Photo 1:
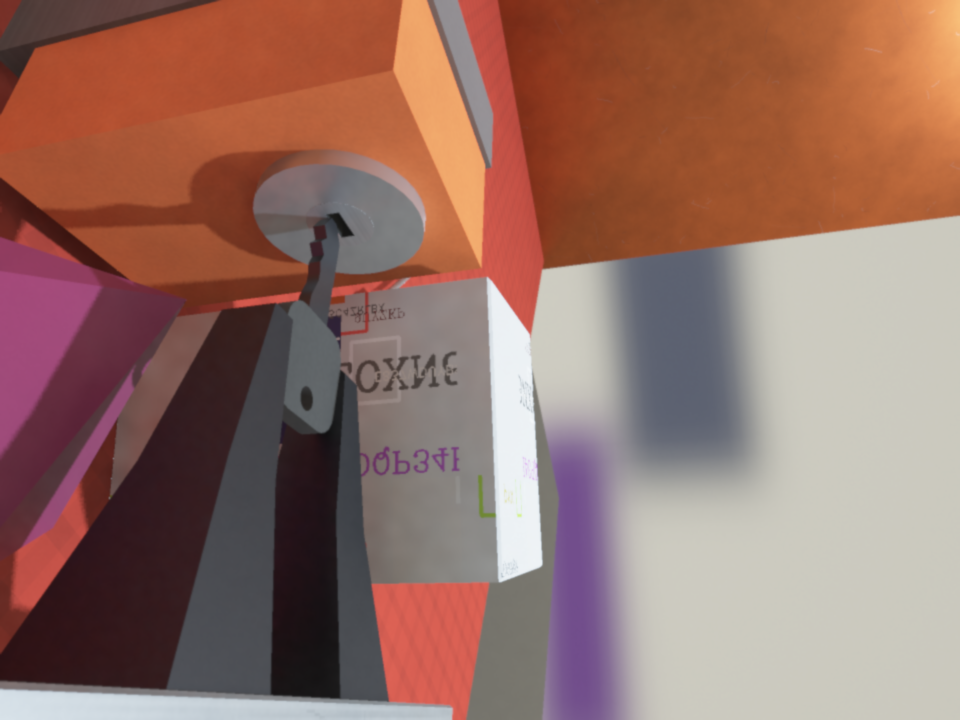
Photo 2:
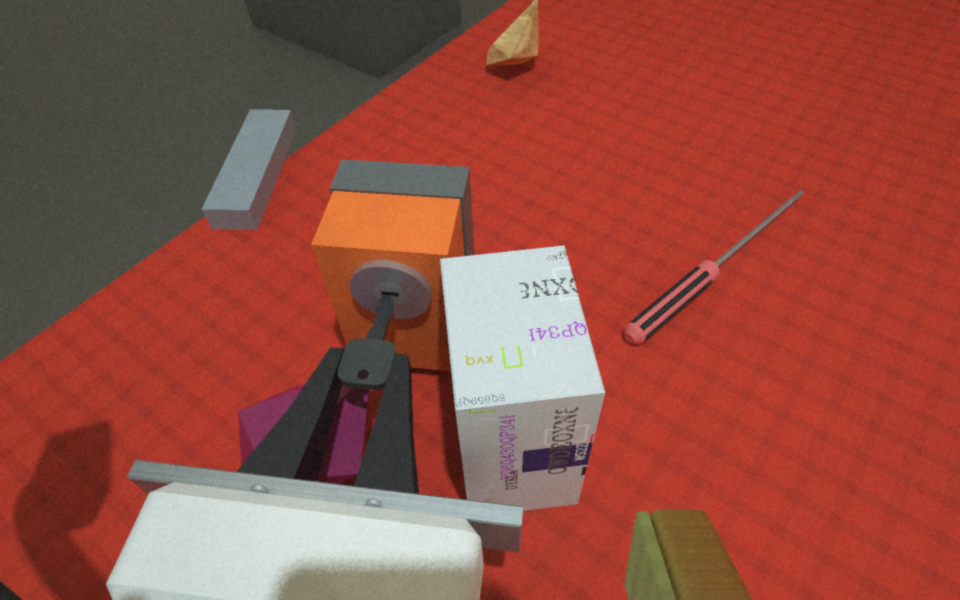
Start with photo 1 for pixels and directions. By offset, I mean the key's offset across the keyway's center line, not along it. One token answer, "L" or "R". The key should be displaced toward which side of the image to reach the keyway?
R

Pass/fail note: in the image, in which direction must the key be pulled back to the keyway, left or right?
Right
